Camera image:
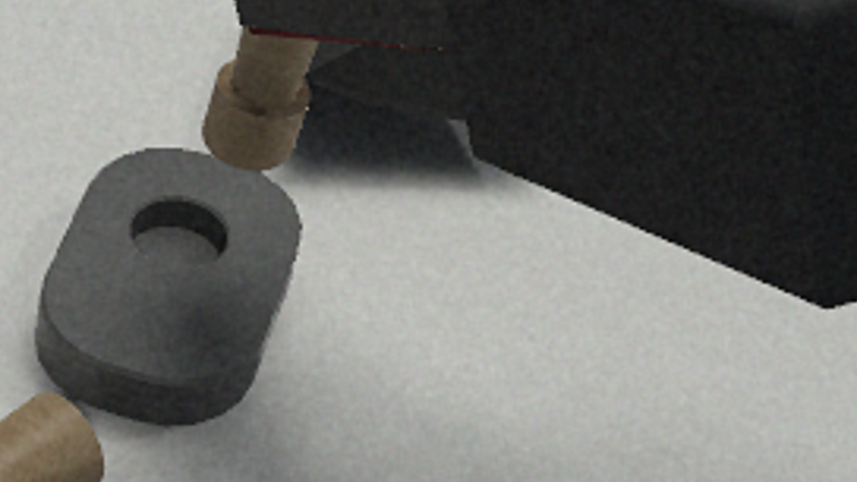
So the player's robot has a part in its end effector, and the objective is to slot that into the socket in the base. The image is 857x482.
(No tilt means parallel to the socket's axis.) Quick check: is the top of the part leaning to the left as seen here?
No.
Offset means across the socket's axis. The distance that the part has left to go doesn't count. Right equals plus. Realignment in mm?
-5.9 mm
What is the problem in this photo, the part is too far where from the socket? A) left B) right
B
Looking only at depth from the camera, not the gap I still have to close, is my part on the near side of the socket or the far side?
It's on the near side.
